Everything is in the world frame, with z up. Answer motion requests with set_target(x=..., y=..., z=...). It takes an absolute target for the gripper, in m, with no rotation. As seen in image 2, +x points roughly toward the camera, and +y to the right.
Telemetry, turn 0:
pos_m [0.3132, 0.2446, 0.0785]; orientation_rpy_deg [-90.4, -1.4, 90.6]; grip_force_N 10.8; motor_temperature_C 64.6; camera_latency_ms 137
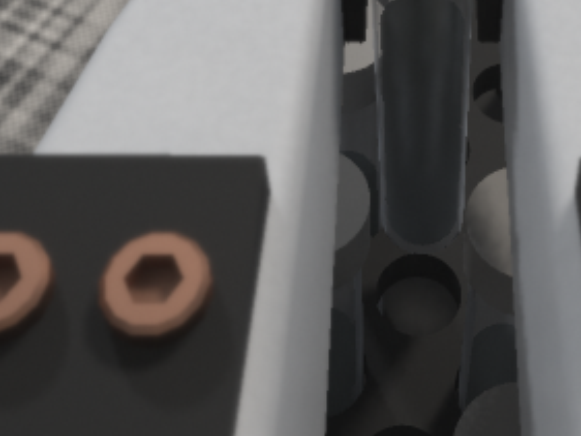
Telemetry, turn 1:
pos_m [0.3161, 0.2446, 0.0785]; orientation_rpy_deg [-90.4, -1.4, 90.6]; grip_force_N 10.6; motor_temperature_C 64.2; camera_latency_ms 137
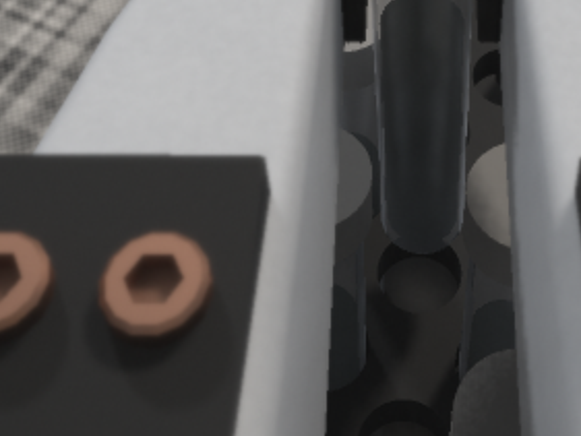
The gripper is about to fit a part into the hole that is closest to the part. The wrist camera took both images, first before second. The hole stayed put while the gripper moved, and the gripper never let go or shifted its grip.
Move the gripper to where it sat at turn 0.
set_target(x=0.3132, y=0.2446, z=0.0785)
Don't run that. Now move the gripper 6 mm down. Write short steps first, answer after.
Now at [0.3161, 0.2446, 0.0785]
Move by [0.0000, 0.0000, -0.0060]
x: 0.3161 + 0.0000 = 0.3161
y: 0.2446 + 0.0000 = 0.2446
z: 0.0785 - 0.0060 = 0.0725
So: set_target(x=0.3161, y=0.2446, z=0.0725)
